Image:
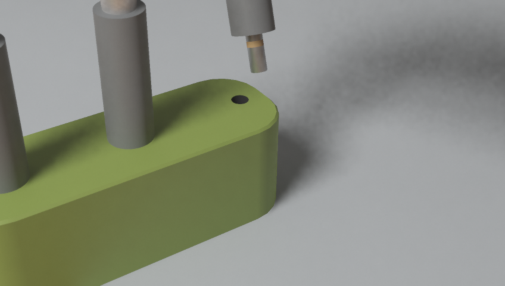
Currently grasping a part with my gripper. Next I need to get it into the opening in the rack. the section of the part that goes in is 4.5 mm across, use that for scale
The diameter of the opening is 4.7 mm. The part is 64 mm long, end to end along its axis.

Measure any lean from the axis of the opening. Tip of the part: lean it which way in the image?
Left
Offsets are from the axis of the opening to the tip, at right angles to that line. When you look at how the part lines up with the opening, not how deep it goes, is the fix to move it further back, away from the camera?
No
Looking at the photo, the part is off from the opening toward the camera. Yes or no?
No
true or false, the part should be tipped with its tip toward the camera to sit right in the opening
false
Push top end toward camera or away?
toward
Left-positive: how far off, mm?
-5.1 mm
